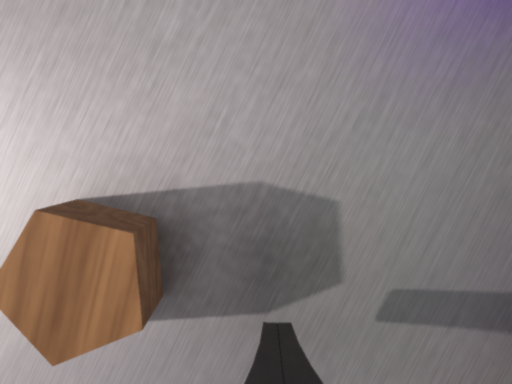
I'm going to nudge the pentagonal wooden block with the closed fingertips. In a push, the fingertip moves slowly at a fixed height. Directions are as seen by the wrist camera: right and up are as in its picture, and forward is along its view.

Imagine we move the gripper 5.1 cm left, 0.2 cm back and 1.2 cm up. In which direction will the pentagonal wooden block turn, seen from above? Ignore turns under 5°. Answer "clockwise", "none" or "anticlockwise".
clockwise

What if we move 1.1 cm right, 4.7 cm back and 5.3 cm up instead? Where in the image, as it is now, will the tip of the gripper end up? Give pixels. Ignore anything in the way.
(342, 149)

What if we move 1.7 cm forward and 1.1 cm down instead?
(274, 353)
